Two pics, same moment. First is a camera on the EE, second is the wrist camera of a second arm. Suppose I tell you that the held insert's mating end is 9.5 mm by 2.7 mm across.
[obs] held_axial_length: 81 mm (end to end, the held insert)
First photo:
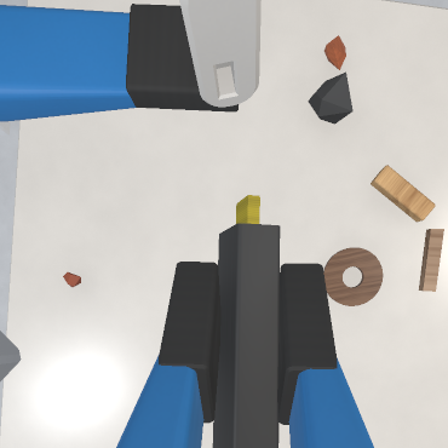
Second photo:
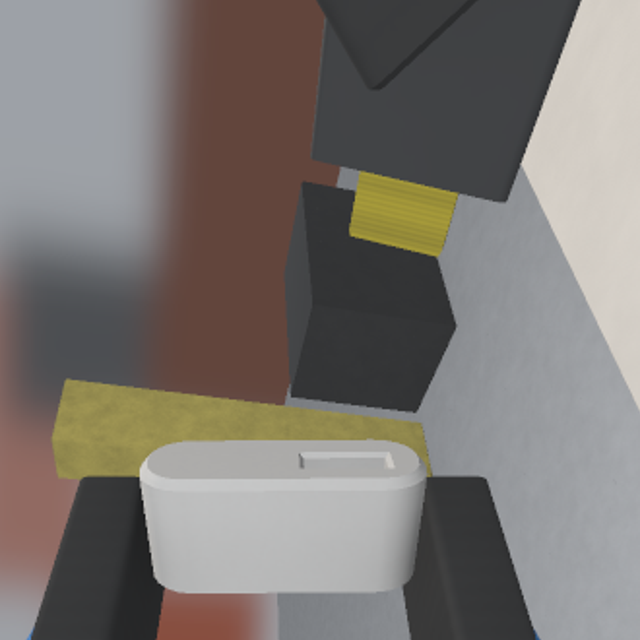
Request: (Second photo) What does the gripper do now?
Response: Tilt the held insert's rear end 9° left and 11° away from the camera, pivoting on its leading end. Roll it 17° counterclockwise, as seen from its rear end. Shift the held insert 3.8 mm left and 0.5 mm toward the camera. Then guide it straight in.
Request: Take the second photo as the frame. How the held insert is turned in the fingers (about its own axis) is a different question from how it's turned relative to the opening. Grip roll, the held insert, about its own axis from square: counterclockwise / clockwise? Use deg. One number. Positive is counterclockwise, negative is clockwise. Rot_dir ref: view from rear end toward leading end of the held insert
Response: -17
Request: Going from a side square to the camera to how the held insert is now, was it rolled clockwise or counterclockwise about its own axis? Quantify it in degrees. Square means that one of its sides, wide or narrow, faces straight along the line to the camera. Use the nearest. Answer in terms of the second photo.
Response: Clockwise, 5°
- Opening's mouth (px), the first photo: (226, 81)
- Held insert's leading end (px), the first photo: (247, 199)
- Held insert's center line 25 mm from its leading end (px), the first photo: (245, 312)
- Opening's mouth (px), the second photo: (345, 459)
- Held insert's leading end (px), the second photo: (395, 242)
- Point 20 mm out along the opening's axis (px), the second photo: (356, 285)
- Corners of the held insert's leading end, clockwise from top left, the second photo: (355, 228), (440, 248), (437, 256), (350, 235)
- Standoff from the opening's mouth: 24.1 mm
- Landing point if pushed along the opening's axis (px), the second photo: (376, 459)
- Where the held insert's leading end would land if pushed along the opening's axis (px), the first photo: (227, 92)
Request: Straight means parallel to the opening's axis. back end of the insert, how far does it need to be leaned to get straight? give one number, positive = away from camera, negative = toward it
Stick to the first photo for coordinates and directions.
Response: -7°
